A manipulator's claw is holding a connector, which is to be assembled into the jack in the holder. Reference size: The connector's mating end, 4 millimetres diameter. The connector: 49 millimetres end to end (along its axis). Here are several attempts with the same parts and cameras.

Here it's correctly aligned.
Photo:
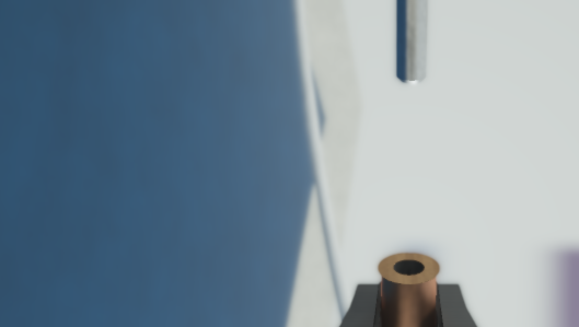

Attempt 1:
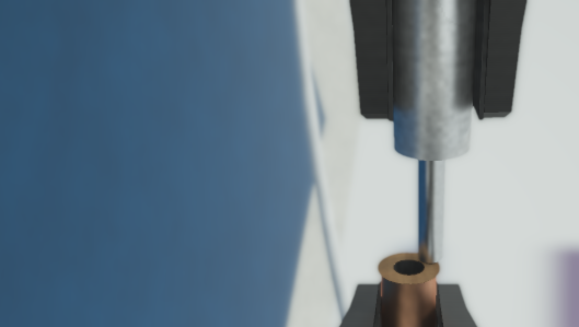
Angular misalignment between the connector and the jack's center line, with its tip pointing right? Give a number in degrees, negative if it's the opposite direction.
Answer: 1
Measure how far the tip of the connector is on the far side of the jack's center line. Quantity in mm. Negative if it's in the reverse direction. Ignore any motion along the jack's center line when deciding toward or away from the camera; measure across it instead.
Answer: 2.1
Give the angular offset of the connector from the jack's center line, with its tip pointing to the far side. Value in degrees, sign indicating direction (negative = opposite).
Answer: -1
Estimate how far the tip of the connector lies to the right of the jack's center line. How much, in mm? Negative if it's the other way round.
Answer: 3.2
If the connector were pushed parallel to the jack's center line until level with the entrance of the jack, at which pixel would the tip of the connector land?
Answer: (430, 260)

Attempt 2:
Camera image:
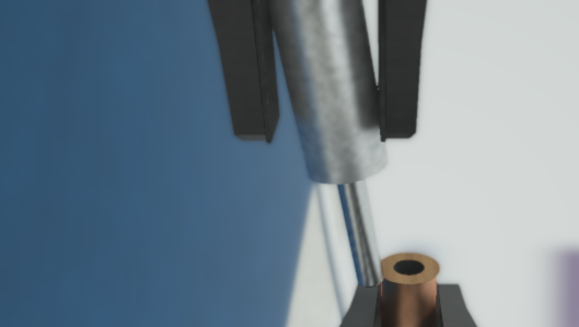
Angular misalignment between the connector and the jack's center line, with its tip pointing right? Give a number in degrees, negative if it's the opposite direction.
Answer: 8
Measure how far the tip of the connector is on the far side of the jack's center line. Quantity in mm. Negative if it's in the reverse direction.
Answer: -4.7
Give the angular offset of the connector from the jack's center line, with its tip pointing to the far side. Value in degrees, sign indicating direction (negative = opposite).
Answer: 1
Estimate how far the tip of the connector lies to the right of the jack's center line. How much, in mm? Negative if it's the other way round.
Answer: -5.5
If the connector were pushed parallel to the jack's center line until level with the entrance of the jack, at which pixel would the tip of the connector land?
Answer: (371, 284)
